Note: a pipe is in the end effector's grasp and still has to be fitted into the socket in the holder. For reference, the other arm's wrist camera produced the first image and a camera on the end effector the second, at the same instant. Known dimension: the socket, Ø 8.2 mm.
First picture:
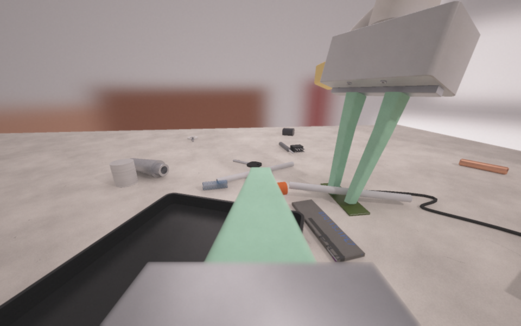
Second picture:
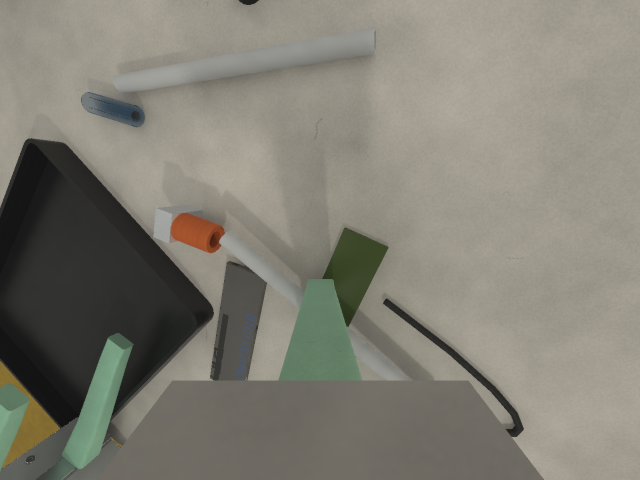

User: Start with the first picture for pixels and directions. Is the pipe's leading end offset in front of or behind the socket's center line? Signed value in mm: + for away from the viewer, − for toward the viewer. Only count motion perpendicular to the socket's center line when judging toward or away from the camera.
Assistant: 2.5
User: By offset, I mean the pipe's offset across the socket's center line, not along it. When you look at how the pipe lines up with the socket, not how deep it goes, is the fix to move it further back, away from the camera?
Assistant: No
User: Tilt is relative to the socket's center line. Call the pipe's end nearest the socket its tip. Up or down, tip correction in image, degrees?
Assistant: Down 13°
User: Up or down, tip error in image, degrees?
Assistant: Up 13°
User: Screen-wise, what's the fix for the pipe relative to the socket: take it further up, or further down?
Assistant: Take it further down on the screen.
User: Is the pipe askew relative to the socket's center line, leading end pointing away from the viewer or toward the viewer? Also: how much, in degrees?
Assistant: 18 degrees away
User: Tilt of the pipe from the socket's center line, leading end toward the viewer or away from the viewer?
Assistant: away
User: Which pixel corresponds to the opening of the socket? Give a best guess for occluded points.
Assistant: (285, 188)
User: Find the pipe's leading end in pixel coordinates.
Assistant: (289, 185)
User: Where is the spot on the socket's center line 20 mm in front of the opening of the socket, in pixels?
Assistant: (302, 186)
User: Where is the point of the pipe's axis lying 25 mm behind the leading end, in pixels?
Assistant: (312, 187)
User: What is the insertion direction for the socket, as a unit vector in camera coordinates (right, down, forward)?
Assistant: [-0.97, 0.08, -0.21]
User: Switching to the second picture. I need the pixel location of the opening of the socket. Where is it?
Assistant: (215, 239)
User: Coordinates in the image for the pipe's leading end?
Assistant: (225, 237)
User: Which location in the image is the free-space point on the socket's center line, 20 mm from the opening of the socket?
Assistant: (252, 253)
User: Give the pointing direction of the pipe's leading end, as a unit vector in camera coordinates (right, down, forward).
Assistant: [-0.77, -0.64, 0.01]
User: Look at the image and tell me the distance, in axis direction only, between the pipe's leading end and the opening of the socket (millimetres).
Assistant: 5.5
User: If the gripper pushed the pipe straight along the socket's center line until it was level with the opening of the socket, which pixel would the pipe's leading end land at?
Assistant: (215, 233)
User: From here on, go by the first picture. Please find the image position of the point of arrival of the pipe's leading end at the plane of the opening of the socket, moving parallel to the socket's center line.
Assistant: (284, 185)
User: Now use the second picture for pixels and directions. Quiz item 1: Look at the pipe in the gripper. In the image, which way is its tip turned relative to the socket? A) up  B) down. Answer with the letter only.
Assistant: A
